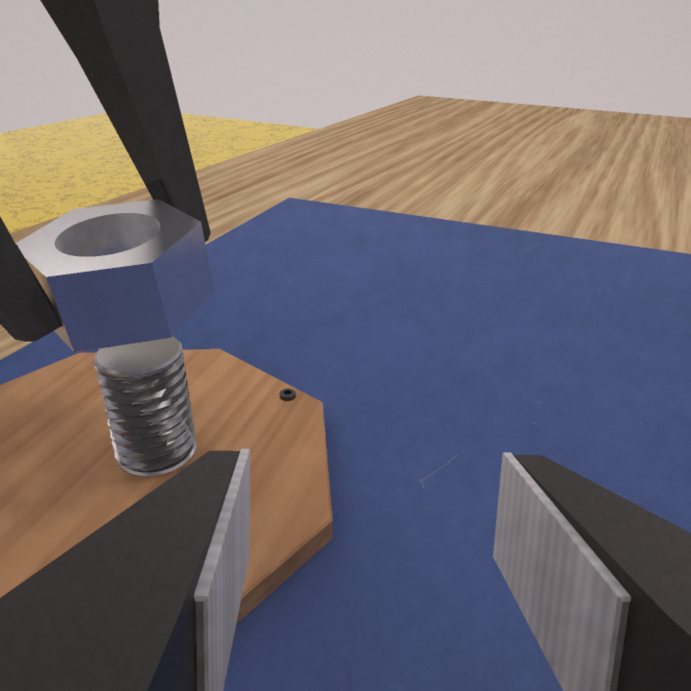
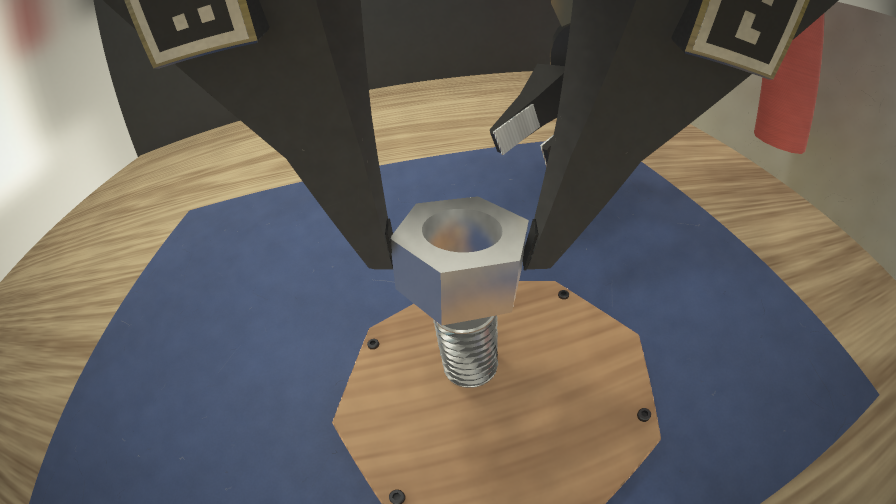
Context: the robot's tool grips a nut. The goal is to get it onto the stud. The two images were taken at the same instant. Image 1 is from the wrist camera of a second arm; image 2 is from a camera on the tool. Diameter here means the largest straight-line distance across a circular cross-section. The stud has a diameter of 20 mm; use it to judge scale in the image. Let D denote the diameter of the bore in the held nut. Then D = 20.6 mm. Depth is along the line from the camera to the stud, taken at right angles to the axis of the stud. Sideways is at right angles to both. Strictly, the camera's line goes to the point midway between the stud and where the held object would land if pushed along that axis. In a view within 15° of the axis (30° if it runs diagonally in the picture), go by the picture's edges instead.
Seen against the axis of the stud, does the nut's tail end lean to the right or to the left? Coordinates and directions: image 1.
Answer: Left
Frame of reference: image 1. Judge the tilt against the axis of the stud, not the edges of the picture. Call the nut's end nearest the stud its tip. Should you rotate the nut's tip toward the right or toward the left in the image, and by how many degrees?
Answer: Toward the left, 5°
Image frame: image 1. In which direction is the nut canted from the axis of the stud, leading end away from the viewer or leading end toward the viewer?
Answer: Away
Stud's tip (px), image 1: (138,350)
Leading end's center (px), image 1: (129,305)
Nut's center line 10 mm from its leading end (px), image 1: (117,264)
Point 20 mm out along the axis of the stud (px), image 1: (123,268)
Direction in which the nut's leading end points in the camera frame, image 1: [0.04, 0.81, 0.58]
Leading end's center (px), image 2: (460,279)
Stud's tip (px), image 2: (464,307)
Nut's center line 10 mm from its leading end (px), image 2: (461,250)
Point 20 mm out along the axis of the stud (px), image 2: (458,254)
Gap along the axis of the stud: 11.4 mm
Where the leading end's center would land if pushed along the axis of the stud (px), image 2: (464,308)
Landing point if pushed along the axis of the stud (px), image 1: (137,350)
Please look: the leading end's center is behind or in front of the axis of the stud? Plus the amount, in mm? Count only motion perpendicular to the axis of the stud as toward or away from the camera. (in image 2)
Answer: 0.2 mm in front
